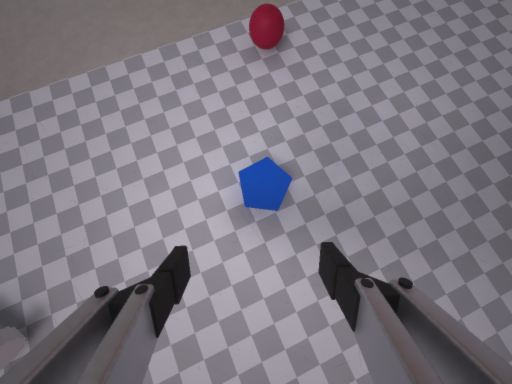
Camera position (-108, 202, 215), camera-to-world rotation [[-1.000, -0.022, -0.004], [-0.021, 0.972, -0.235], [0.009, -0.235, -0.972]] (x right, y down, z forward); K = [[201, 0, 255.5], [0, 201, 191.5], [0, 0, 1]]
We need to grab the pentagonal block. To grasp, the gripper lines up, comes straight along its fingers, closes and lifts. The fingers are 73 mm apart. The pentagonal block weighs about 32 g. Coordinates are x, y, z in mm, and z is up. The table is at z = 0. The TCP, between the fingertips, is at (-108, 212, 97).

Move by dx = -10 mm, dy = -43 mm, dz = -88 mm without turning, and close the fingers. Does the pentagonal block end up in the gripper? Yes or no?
Yes

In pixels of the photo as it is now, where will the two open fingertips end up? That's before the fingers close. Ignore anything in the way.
(230, 209) and (300, 207)

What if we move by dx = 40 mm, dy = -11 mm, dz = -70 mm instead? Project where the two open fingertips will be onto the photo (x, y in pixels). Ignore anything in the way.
(170, 240) and (250, 238)

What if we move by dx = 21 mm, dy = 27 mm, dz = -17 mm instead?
(158, 303) and (278, 300)

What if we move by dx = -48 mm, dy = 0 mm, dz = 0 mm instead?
(275, 263) and (404, 259)

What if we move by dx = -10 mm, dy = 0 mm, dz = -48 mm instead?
(220, 255) and (312, 253)

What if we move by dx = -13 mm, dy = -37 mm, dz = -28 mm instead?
(223, 204) and (321, 202)

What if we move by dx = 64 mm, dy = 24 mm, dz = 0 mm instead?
(63, 307) and (202, 303)

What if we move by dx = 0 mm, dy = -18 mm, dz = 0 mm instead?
(192, 229) and (317, 226)
